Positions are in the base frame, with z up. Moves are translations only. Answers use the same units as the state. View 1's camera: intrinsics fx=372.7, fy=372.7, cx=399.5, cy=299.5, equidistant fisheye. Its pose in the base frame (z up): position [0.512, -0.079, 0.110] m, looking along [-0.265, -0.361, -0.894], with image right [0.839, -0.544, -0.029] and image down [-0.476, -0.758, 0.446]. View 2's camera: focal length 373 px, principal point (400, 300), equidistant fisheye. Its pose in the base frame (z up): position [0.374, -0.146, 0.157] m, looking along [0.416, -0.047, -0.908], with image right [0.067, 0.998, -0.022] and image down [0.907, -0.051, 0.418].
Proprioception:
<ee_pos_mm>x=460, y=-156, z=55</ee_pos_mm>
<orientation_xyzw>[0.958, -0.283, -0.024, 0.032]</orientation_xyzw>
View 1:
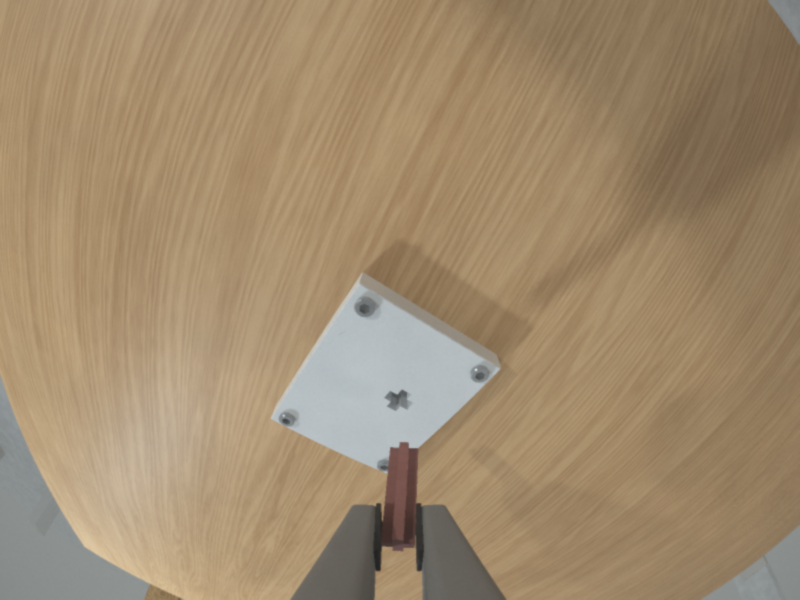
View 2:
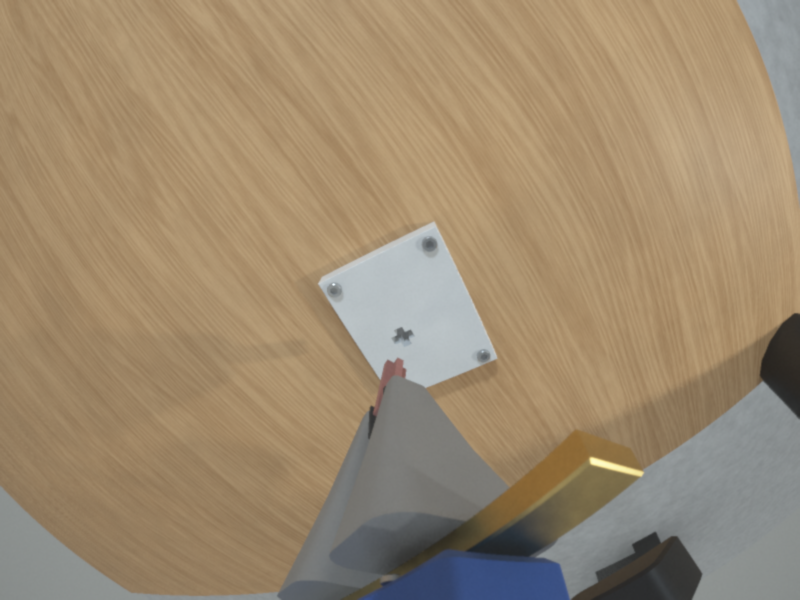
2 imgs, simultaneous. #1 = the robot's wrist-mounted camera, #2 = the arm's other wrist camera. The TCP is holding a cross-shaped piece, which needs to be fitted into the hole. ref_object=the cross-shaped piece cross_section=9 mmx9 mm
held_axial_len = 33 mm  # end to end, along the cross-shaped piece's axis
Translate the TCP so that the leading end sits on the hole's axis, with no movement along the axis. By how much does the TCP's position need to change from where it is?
x=-1, y=3, z=0
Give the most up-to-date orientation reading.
[0.958, -0.283, -0.024, 0.032]
